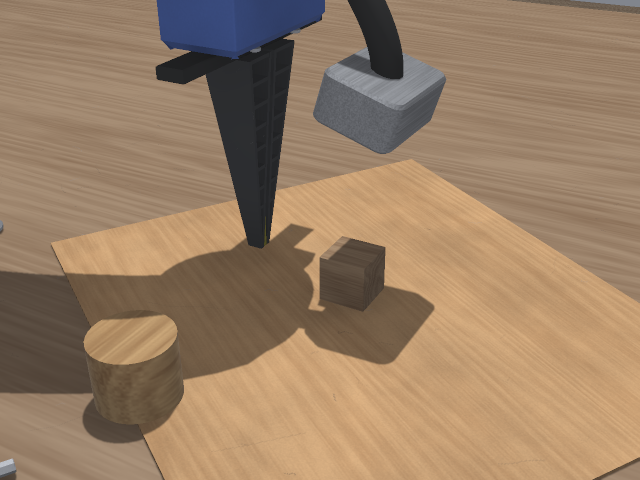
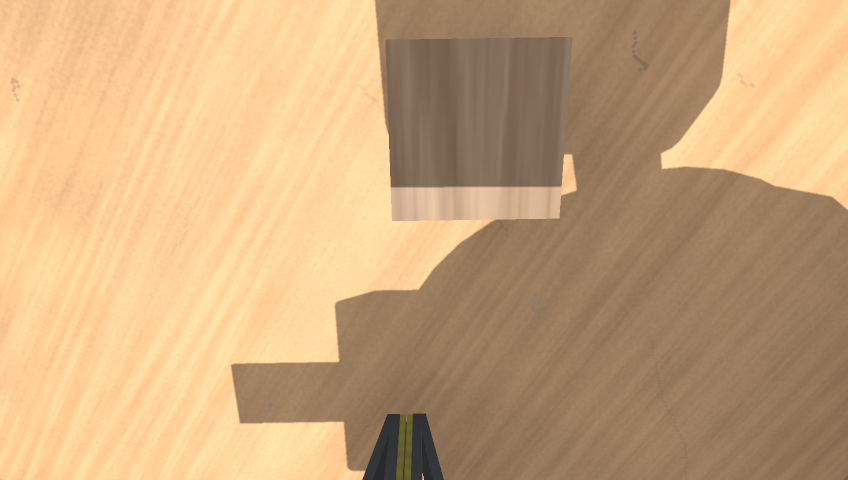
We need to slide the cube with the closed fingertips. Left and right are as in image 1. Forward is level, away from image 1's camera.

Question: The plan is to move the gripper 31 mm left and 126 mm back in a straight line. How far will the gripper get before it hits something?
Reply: About 97 mm
